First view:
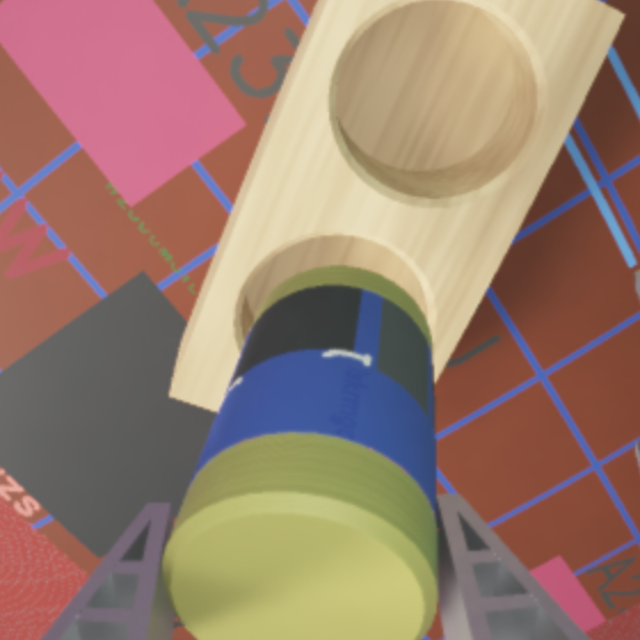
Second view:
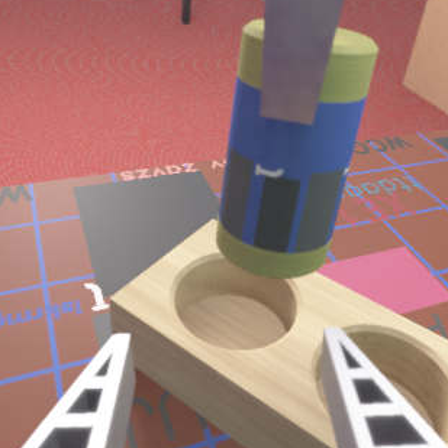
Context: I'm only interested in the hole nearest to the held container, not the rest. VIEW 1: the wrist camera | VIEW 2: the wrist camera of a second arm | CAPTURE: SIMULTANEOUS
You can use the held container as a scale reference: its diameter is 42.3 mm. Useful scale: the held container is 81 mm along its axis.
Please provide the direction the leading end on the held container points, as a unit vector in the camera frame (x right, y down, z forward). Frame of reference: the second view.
[-0.12, 0.89, 0.44]
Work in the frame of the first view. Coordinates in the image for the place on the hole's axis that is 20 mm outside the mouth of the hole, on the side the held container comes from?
[339, 363]
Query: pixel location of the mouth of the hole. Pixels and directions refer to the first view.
[335, 325]
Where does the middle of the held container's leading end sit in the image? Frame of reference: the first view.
[341, 345]
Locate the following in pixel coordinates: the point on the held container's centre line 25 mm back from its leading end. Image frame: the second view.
[281, 190]
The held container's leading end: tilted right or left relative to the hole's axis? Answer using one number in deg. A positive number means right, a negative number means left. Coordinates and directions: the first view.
8
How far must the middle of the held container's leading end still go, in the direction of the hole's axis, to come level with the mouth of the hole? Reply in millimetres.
29.1 mm
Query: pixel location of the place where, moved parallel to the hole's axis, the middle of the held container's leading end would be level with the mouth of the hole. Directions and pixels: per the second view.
[261, 301]
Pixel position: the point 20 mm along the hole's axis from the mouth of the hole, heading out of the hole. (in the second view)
[241, 260]
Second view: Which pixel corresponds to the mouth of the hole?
[236, 296]
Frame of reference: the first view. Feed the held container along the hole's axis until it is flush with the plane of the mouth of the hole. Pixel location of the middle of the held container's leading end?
[334, 291]
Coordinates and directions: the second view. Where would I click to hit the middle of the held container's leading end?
[270, 248]
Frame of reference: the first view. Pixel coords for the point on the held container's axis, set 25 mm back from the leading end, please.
[331, 404]
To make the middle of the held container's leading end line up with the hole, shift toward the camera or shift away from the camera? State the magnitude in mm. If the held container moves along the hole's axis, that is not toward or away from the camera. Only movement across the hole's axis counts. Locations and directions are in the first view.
away, 10.2 mm
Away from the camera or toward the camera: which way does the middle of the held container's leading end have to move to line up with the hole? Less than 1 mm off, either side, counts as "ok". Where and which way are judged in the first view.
away
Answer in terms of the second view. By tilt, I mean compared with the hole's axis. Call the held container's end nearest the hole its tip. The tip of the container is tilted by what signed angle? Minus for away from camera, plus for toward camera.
+8°
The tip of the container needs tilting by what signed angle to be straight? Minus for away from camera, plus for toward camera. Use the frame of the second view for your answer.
-8°
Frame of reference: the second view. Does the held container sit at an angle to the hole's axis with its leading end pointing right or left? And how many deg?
left, 1°
